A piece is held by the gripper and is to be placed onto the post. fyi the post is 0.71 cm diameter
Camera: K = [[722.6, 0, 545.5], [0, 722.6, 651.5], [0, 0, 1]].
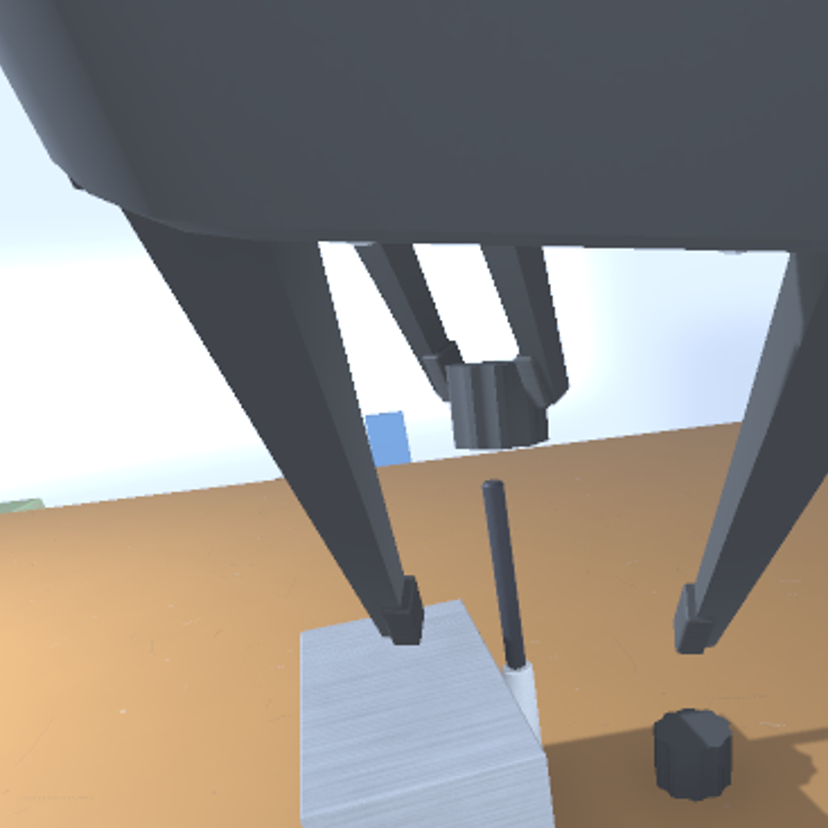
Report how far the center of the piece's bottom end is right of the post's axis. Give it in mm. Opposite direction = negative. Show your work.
Lower end at (501, 442), post at (492, 481)
Gap along the axis ≈ 13.3 mm
Pushed straight on, it lands at (506, 486)
Its miss has a component of 13.6 px right
Scale that way ≈ 3.24 px/mm
Offset = 13.6 / 3.24 = 4.2 mm
=> 4.2
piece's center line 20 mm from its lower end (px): (495, 369)
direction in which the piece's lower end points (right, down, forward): [0.06, 0.91, 0.41]
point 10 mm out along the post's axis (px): (488, 449)
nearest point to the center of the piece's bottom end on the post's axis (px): (486, 438)
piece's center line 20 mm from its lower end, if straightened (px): (492, 370)
